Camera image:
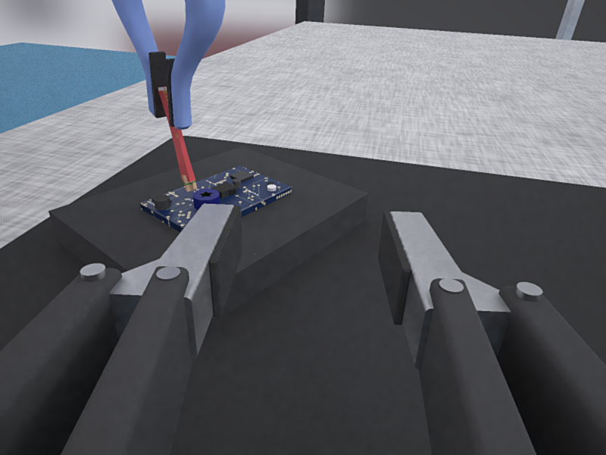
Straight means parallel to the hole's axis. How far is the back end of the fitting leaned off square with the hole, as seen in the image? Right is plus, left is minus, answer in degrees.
-8°

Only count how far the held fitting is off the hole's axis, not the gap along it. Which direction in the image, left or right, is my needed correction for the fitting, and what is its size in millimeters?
Right, 7 mm

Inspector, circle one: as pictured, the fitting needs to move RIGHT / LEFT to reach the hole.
Right

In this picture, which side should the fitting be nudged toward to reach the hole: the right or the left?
It should be nudged toward the right.

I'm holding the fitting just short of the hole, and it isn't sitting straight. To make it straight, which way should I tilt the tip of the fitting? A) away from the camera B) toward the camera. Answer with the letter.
A
